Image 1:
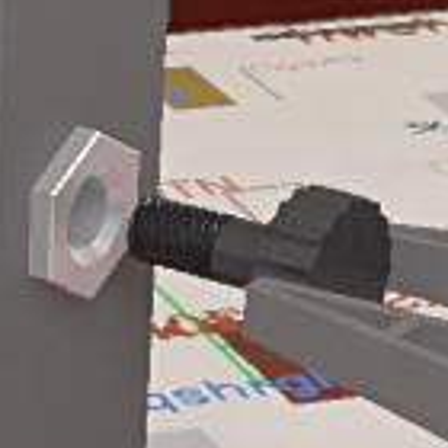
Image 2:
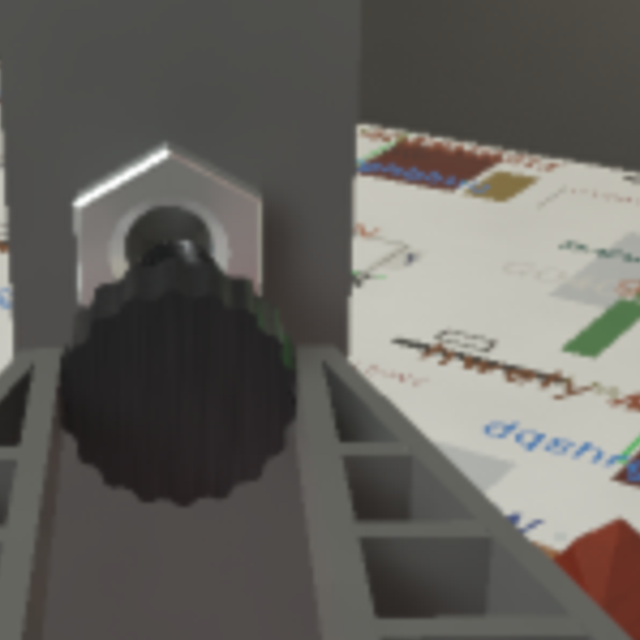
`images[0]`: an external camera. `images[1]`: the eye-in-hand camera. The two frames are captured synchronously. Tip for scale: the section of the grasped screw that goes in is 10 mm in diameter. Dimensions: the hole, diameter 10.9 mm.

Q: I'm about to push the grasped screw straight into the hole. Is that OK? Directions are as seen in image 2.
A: Not yet. Shift the grasped screw 1.0 mm left. Then guide it straight in.
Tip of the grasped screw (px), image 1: (144, 227)
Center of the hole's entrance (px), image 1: (96, 216)
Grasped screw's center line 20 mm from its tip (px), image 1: (264, 259)
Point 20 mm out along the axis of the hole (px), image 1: (215, 248)
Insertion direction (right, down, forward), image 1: [-0.86, -0.20, 0.48]
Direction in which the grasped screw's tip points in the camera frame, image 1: [-0.85, -0.20, 0.48]
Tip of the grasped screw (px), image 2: (177, 277)
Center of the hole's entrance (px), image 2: (169, 253)
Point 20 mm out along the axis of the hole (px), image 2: (169, 318)
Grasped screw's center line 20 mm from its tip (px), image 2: (177, 346)
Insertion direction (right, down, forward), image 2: [0.01, -0.46, 0.89]
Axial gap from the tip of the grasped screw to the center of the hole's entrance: 7.5 mm
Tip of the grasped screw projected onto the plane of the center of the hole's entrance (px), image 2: (177, 254)
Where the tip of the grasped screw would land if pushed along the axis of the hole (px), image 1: (99, 214)
